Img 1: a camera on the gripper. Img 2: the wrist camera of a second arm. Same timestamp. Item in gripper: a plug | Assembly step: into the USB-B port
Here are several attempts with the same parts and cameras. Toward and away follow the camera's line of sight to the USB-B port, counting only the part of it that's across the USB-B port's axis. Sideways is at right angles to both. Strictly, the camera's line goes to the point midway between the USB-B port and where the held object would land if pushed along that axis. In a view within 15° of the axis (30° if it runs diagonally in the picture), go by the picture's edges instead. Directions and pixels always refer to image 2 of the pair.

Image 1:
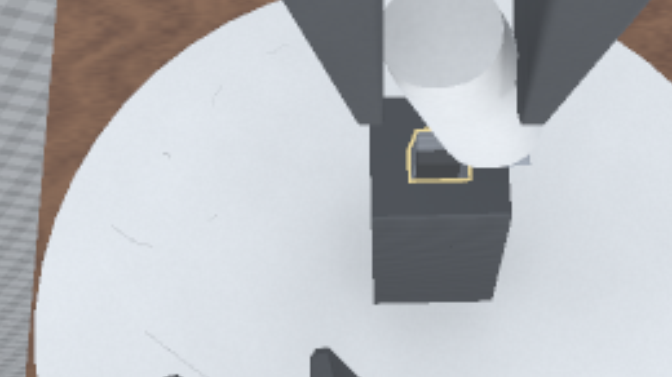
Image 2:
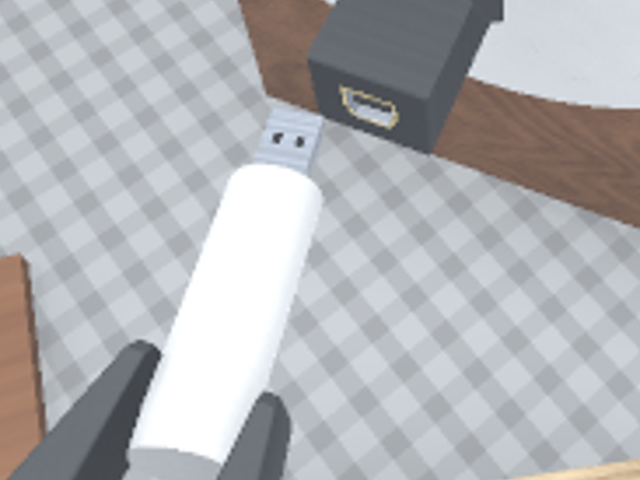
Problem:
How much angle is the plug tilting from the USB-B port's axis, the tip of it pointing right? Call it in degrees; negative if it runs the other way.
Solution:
-8
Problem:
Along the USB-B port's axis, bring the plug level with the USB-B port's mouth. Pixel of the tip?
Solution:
(320, 87)

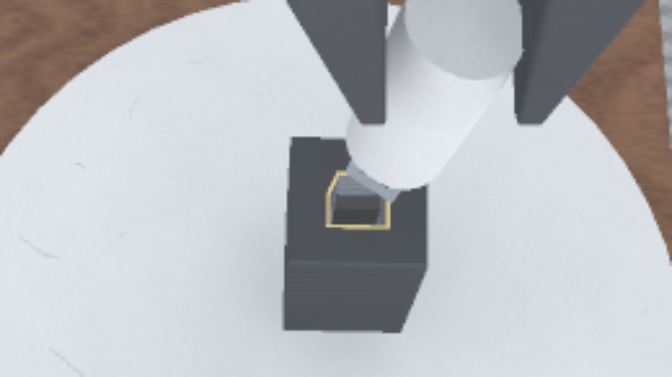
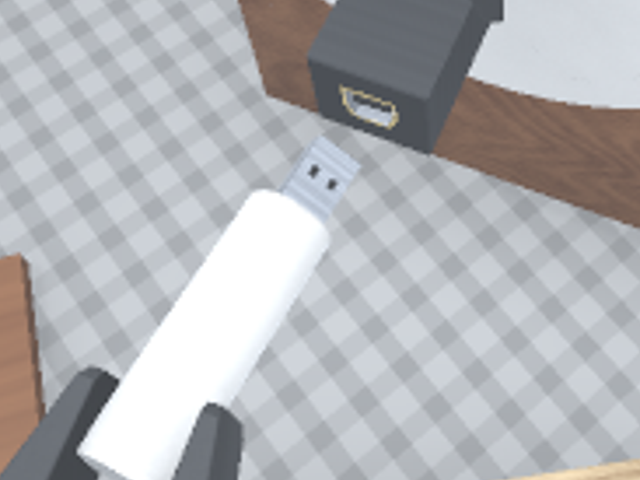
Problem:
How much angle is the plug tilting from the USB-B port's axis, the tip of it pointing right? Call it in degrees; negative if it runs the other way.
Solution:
6
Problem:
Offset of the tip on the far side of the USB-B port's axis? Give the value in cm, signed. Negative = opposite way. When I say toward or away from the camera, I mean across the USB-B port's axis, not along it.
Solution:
0.27
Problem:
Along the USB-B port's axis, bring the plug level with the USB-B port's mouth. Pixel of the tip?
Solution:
(355, 109)

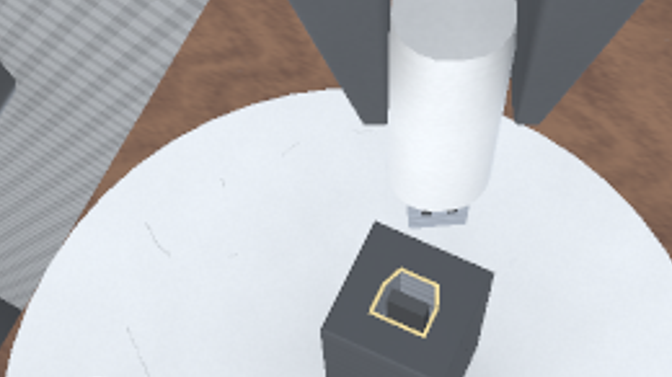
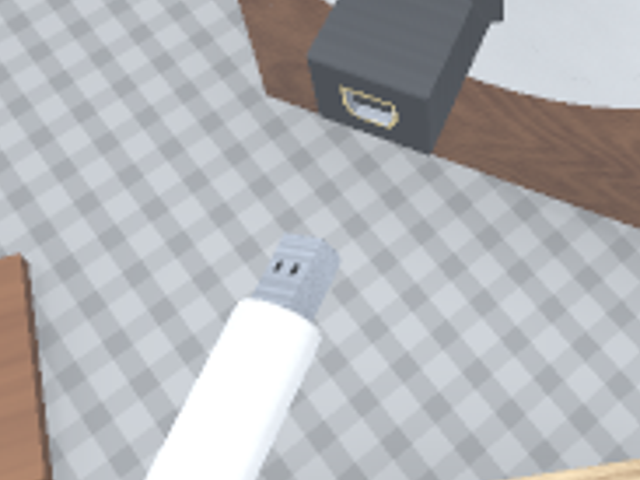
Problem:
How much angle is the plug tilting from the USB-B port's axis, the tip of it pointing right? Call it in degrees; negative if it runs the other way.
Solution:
0
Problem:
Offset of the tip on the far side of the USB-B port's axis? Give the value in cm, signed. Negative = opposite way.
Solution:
0.78
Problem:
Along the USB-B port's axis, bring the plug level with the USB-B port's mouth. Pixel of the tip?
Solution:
(373, 132)

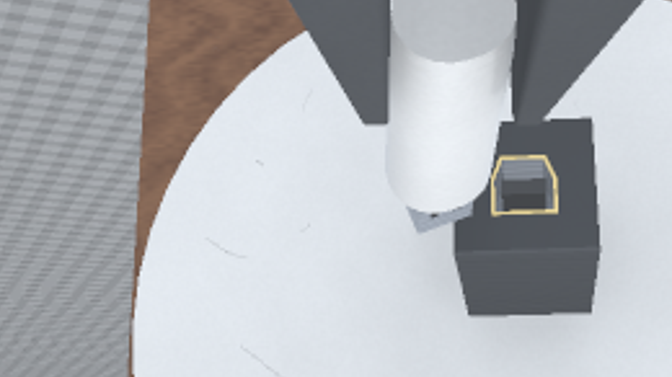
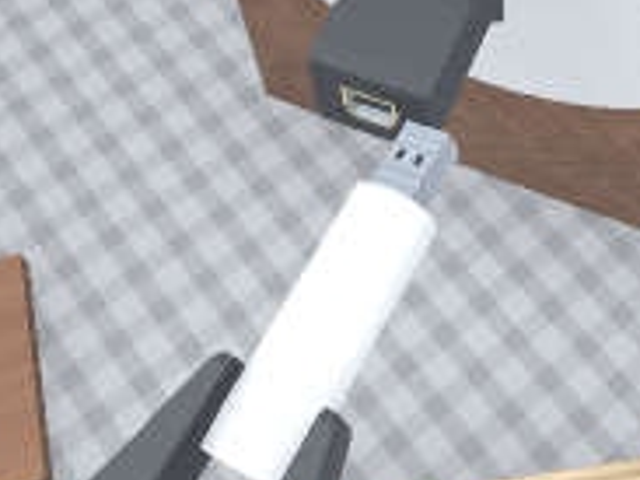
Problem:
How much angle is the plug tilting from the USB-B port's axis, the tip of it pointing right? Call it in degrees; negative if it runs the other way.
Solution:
5
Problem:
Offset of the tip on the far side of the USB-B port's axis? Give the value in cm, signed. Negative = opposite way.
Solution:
-0.58
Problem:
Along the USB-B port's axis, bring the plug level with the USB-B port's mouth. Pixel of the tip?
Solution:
(442, 126)

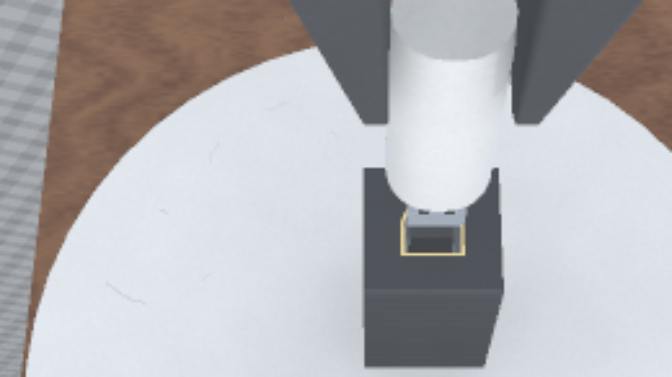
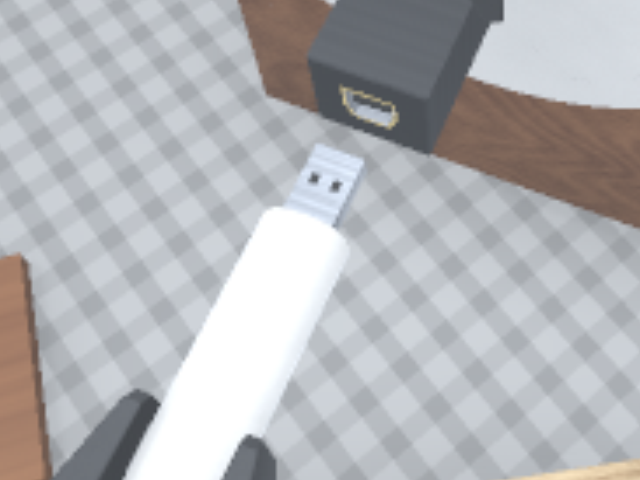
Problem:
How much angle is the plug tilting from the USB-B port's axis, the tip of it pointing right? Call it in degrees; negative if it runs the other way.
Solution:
0
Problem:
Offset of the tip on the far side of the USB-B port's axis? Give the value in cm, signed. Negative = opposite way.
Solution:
0.00
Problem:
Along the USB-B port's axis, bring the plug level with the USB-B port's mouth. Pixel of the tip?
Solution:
(369, 109)

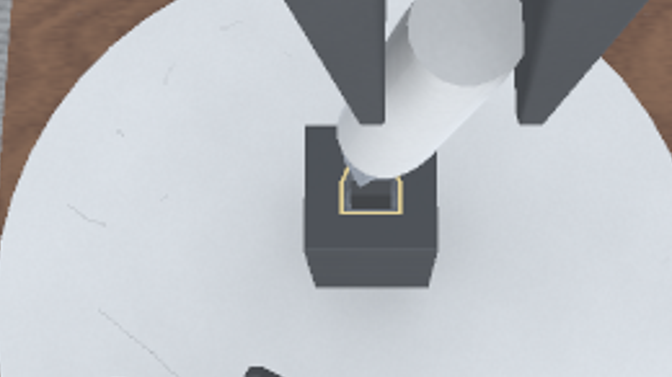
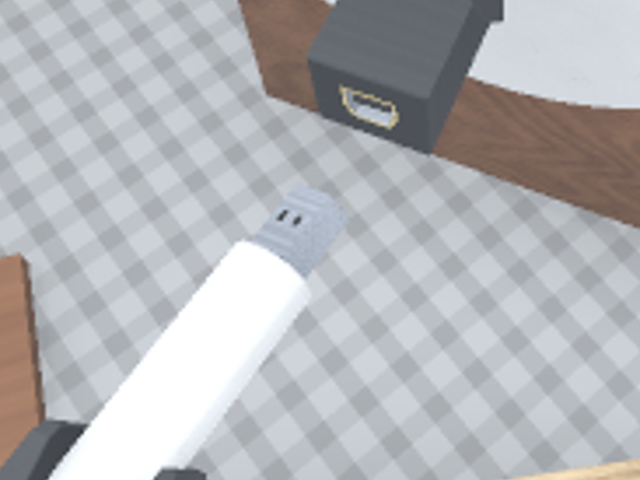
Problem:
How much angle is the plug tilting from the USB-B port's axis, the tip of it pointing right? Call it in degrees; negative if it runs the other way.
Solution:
11
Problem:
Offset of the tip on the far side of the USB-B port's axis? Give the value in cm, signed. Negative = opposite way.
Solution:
0.14
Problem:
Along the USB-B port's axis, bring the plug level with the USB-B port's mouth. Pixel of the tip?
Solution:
(370, 113)
